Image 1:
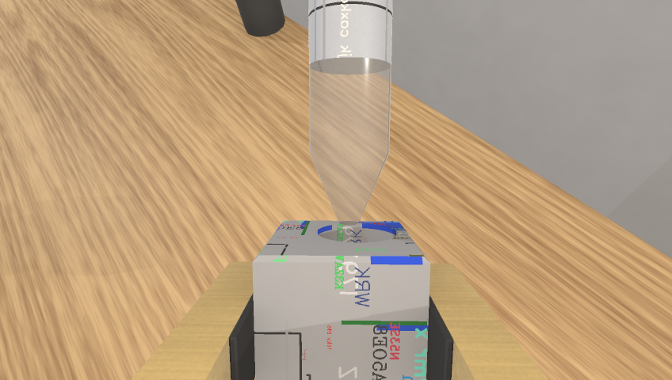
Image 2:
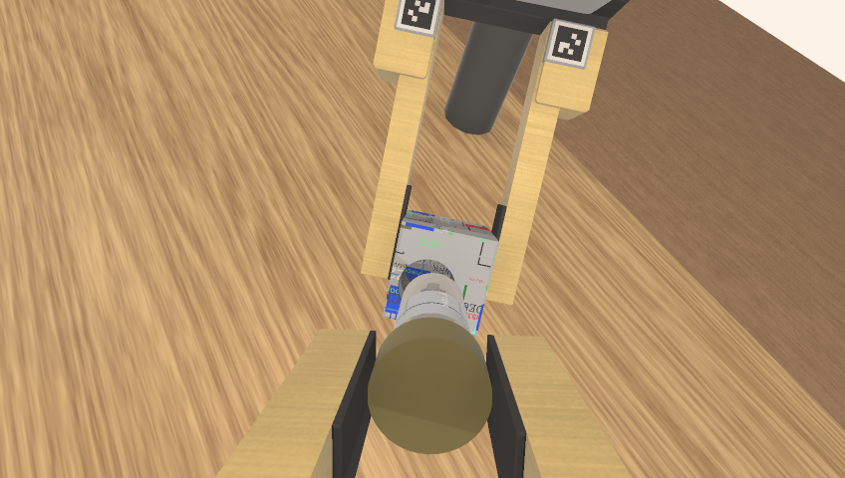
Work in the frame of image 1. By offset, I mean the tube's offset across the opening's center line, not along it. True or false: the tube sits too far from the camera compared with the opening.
False
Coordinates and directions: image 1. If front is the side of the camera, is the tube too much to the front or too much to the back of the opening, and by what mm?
Too much to the front, 1 mm.
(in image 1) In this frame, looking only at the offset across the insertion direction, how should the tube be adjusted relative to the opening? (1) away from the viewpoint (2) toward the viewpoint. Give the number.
1
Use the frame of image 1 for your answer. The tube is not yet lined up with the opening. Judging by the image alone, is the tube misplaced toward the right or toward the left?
Toward the left
